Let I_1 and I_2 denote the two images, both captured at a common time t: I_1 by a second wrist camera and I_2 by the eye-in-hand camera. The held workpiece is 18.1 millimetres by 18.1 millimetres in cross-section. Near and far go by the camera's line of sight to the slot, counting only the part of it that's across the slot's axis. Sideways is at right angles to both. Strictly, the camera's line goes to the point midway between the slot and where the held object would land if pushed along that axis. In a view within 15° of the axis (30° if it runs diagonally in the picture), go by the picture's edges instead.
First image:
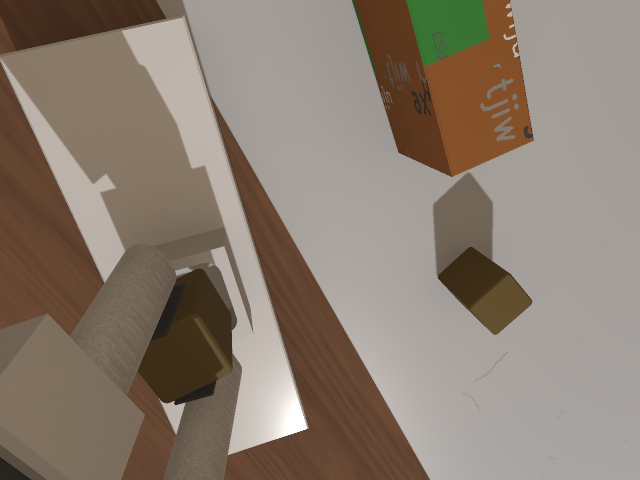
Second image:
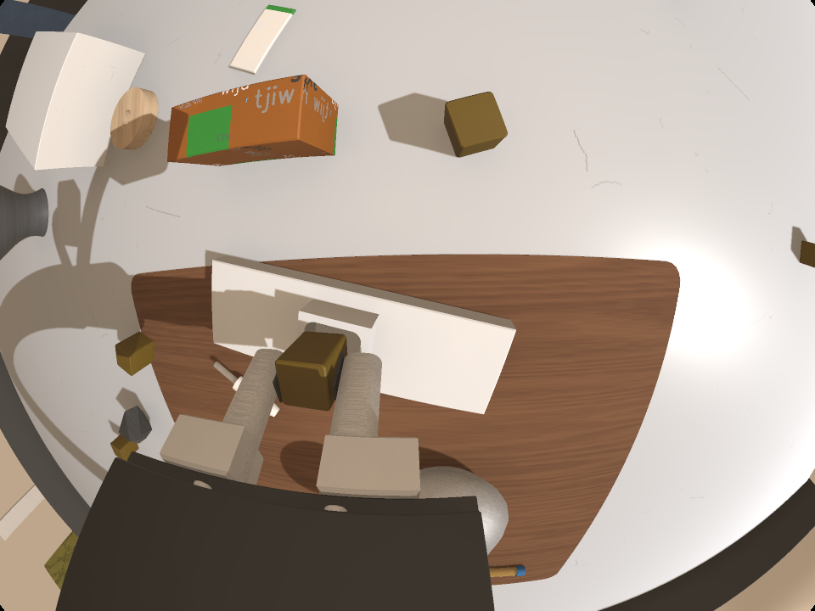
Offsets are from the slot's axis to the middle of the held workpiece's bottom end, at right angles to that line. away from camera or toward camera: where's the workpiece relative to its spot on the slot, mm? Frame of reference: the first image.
toward camera, 1.3 mm
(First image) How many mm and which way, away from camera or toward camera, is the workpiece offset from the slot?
1.3 mm toward the camera.
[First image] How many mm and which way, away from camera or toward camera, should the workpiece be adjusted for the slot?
1.3 mm away from the camera.
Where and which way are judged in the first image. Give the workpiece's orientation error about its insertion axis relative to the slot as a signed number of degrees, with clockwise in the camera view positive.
-10.9°
